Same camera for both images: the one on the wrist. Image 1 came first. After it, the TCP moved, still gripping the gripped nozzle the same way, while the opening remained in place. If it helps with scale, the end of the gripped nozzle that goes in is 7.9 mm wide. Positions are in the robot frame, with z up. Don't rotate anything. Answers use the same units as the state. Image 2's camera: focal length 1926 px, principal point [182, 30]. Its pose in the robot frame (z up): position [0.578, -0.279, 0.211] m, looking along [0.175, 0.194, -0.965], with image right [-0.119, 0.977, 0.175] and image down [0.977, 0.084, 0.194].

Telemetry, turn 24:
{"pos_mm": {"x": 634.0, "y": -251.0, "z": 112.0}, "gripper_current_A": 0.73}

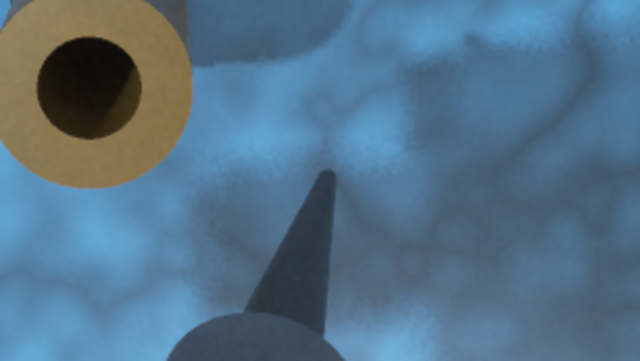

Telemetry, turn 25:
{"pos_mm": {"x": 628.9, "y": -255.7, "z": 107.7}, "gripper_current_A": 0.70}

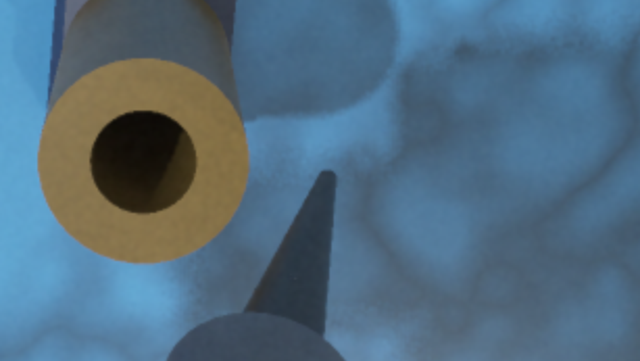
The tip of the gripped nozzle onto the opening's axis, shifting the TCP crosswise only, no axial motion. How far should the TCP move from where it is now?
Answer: {"x": 0.5, "y": -15.5, "z": -2.5}

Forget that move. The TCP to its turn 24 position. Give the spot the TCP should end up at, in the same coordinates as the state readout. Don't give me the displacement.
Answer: {"x": 634.0, "y": -251.0, "z": 112.0}

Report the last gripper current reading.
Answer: 0.70 A
